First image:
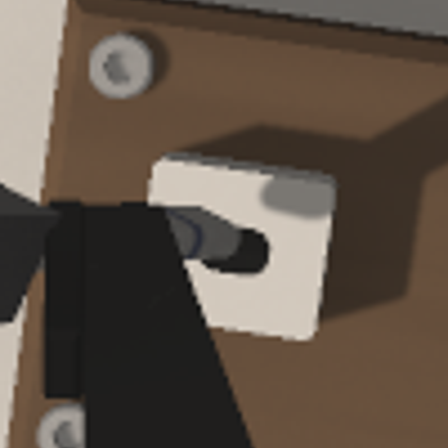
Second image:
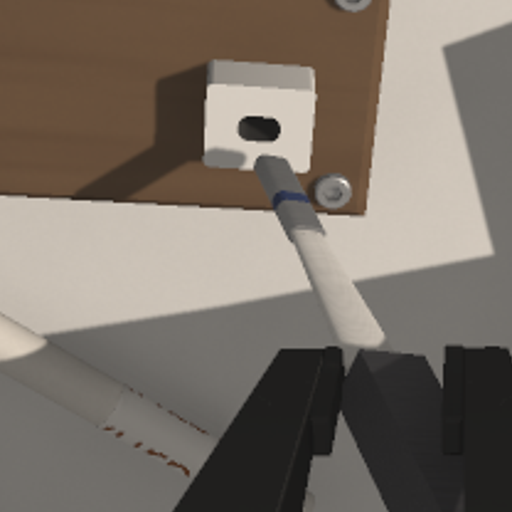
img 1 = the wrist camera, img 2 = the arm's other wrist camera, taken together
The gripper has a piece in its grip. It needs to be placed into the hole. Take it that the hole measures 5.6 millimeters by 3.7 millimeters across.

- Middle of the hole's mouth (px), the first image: [233, 249]
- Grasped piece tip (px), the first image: [211, 232]
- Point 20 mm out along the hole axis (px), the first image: [217, 283]
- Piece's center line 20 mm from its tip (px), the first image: [119, 234]
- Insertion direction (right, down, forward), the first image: [0.11, -0.08, 0.99]
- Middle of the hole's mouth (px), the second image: [259, 129]
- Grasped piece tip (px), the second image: [270, 164]
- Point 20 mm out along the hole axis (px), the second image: [259, 204]
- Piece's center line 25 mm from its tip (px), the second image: [327, 275]
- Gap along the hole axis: 6.2 mm
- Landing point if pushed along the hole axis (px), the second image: [270, 142]
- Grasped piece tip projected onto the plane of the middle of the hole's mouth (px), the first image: [216, 223]
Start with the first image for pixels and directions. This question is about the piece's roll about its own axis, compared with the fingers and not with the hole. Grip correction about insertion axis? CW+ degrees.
-26°
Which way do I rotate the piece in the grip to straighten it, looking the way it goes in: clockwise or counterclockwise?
counterclockwise
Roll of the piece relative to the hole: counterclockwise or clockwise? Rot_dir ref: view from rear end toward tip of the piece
Clockwise
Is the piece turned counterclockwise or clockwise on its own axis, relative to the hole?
Clockwise
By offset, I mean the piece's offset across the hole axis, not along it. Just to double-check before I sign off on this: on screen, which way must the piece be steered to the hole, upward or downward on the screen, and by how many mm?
Downward, 2.1 mm
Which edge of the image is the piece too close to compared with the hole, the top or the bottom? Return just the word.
top
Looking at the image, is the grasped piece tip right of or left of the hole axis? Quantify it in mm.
1.4 mm left
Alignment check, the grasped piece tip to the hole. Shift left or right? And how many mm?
1.4 mm right
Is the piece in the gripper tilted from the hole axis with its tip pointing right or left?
Right
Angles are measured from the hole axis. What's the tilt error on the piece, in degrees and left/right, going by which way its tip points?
15° right
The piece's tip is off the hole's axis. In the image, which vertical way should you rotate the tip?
Up
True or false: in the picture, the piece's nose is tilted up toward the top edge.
False
